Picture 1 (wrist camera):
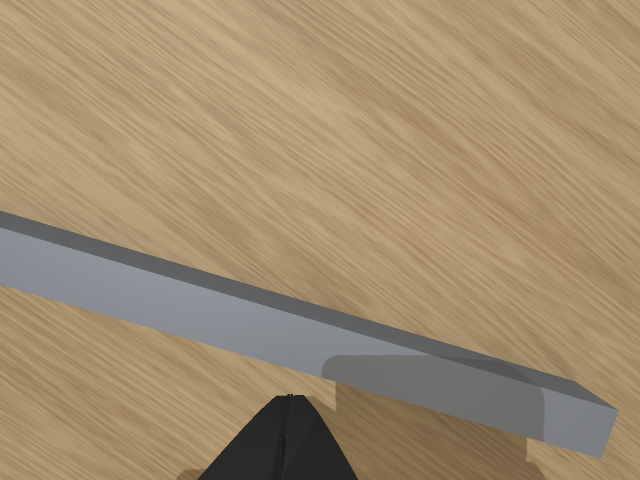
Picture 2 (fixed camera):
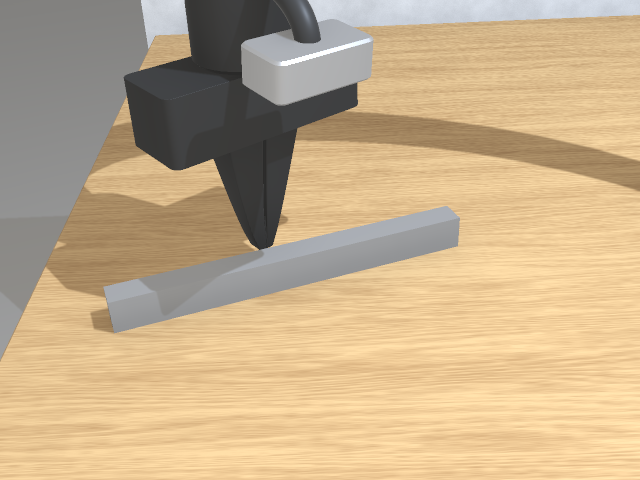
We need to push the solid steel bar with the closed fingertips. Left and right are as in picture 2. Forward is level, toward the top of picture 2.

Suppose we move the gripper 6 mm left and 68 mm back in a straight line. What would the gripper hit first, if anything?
The solid steel bar
